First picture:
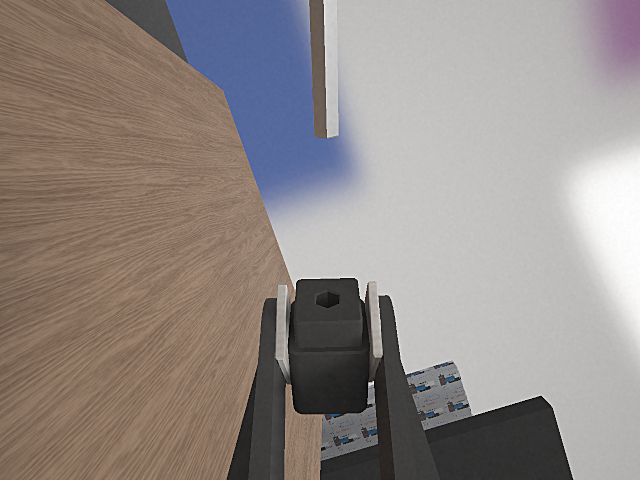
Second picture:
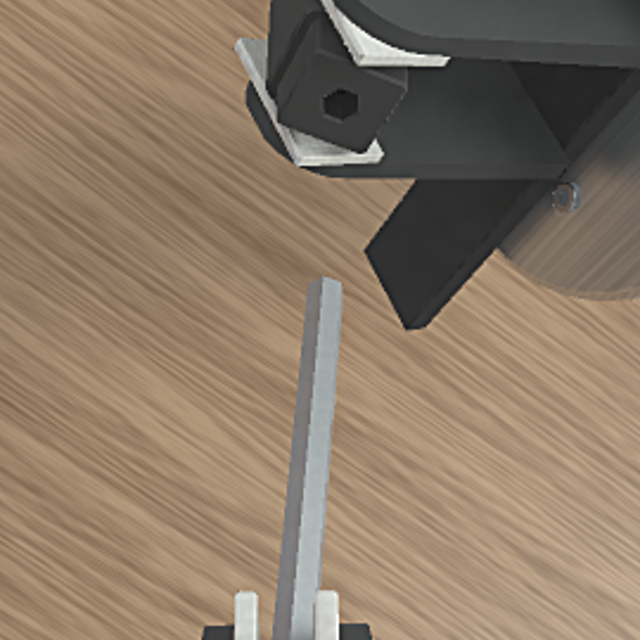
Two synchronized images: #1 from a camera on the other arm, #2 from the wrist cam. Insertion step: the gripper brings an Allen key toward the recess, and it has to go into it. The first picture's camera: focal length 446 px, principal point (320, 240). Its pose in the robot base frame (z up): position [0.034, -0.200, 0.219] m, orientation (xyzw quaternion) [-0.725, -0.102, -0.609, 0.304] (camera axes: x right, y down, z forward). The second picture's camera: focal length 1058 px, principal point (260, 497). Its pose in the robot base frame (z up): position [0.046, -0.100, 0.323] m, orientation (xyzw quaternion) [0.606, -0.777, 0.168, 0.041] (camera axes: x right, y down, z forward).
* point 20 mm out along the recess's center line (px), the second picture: (340, 222)
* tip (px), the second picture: (325, 288)
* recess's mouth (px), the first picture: (327, 298)
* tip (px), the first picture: (326, 135)
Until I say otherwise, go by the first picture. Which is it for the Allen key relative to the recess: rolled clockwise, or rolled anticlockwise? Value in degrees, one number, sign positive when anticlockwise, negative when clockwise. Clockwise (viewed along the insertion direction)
3
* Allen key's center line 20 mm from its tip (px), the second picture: (312, 436)
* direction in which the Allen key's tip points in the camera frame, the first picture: [0.03, 0.88, 0.48]
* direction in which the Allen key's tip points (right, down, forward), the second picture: [0.10, -0.85, 0.52]
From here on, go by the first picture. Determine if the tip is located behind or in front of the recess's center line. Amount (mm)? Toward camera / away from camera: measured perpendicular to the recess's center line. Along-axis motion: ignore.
2.1 mm behind
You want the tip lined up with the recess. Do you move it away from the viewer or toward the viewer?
toward
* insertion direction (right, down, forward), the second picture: [0.04, -0.87, 0.50]
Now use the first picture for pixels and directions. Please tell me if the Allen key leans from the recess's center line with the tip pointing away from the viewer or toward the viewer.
toward
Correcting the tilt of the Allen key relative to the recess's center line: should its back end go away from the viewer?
no
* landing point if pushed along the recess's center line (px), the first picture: (329, 291)
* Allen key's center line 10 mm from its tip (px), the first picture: (324, 67)
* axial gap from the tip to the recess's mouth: 31.2 mm
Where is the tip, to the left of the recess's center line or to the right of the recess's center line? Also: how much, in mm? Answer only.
0.5 mm right
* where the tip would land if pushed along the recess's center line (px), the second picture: (327, 97)
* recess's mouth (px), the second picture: (340, 106)
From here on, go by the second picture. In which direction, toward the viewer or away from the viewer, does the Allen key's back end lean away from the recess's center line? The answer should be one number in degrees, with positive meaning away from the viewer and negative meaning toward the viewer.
-2
